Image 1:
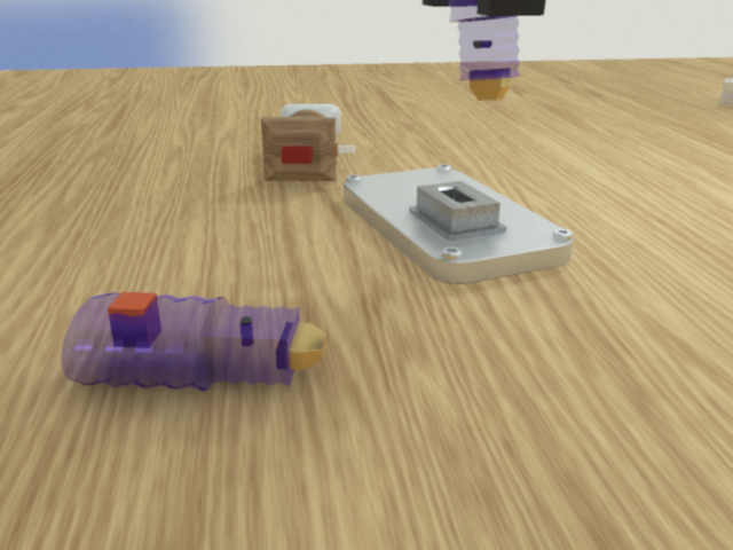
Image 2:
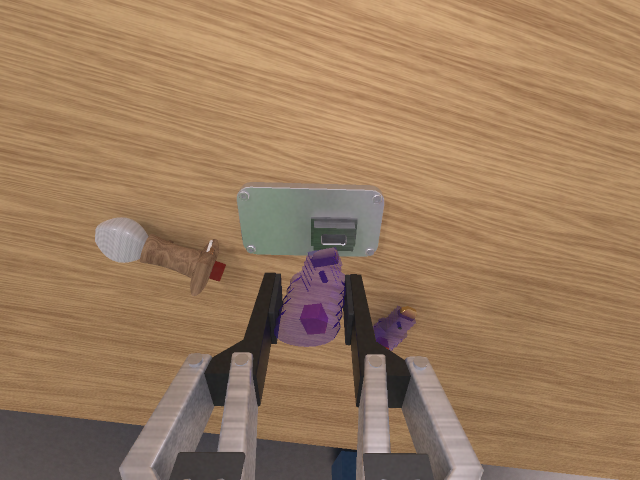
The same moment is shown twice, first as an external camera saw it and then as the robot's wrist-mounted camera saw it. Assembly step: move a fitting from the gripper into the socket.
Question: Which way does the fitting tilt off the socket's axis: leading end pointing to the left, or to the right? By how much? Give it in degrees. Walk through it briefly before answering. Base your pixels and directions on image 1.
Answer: Leading end at [490, 100]
20 mm back along its center line: [488, 37]
If it were straight, that would be at [494, 37]
The difference has a component of 6.1 px to the left
At about 3.11 px/mm, that's 6.1 / 3.11 = 2.0 mm
Its tail end leans asin(2.0 / 20) = 6° that way, so its leading end points to the right
So: right, 6°
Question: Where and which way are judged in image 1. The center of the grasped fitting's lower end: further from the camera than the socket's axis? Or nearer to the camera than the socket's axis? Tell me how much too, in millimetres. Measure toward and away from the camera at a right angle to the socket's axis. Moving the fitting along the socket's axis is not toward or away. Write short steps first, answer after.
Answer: Image 1: leading end at [490, 100], socket at [457, 194]
Image 2: leading end at [327, 250], socket at [333, 239]
Let g be the gap along the axis, d the offset away from image 1's camera, and s the offset to the right in image 1
s ≈ 8.9 mm
In image 1 it looks 31.7 mm out along the axis: 0.95 g + 0.31 d - 0.01 s = 31.7
In image 2 it looks -3.8 mm across the axis (right is positive): -0.82 d + 0.58 s = -3.8
Solving: g = 29.9 mm, d = 10.9 mm
So: further, 10.9 mm
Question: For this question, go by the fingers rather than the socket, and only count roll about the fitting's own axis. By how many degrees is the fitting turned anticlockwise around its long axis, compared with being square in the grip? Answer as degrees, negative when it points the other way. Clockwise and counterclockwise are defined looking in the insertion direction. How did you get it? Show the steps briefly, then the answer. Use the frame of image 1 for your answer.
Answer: Across its leading end, its midline runs from [480, 100] to [499, 99]
Square in the fingers, that would run from [484, 99] to [496, 100]
So it's rolled about 20° anticlockwise
So: 20
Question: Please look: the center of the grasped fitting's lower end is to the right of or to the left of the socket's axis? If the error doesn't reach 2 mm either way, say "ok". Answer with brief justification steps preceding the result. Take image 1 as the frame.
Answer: Leading end at [490, 100], socket at [457, 194]
Gap along the axis ≈ 29.8 mm
Pushed straight in, it lands at [483, 185]
Its miss has a component of 26.0 px to the right
Scale that way ≈ 2.92 px/mm
Offset = 26.0 / 2.92 = 8.9 mm
So: right
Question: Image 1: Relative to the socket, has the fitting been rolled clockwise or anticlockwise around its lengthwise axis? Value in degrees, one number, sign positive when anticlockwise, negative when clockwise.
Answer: 20
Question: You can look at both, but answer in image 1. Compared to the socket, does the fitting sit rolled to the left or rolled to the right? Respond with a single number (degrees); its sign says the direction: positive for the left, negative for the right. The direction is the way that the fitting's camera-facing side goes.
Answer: -20
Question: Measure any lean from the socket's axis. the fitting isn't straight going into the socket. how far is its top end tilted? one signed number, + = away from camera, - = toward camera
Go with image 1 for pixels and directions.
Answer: +8°
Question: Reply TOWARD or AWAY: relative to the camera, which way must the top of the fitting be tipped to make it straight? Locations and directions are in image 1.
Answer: TOWARD
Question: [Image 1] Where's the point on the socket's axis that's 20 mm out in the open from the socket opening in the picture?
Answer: [460, 135]
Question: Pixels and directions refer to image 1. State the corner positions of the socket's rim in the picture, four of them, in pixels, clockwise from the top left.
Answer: [437, 188], [455, 186], [477, 199], [459, 202]
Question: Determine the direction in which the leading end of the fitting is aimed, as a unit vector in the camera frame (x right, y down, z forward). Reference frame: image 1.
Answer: [0.07, 0.96, 0.27]
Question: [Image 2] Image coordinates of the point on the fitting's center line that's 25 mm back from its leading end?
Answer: [318, 281]
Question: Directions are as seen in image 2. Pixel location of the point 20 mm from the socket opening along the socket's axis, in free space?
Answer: [334, 259]
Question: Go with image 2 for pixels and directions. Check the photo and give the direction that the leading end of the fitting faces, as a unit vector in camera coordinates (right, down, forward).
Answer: [0.16, -0.57, 0.80]
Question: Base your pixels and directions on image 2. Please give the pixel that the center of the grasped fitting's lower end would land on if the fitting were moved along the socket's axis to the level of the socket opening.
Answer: [327, 222]
